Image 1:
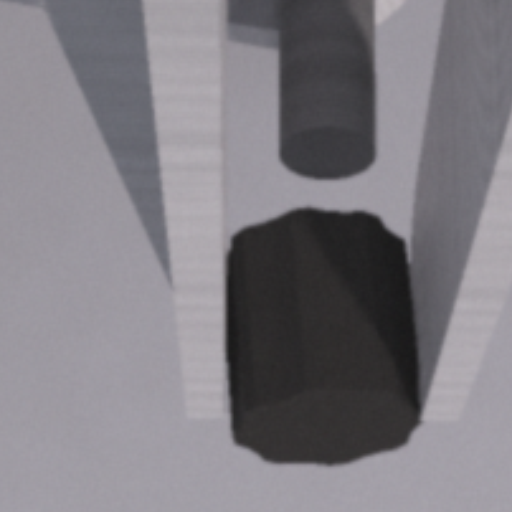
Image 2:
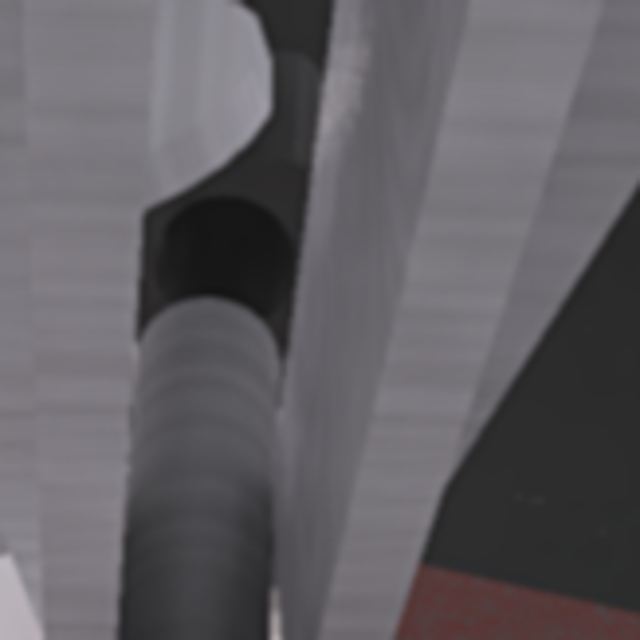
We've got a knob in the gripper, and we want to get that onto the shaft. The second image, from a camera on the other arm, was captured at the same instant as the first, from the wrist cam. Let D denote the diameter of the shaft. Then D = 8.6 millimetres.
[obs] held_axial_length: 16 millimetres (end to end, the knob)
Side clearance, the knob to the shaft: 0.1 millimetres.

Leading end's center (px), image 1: (312, 253)
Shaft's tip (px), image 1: (327, 154)
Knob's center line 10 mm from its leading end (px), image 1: (322, 358)
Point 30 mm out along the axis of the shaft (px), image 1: (329, 475)
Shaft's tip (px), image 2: (207, 363)
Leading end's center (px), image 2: (225, 264)
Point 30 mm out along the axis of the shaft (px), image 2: (220, 129)
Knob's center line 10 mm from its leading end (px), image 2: (230, 197)
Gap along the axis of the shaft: 0.0089 m
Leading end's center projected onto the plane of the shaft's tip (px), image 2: (221, 339)
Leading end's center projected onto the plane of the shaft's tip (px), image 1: (312, 162)
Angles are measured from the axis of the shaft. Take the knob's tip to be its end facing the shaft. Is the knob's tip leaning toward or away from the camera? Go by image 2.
It's leaning toward the camera.
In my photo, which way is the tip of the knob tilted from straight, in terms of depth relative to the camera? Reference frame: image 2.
Toward the camera
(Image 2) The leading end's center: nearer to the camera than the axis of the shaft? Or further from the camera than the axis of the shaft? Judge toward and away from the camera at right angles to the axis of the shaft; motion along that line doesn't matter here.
Nearer
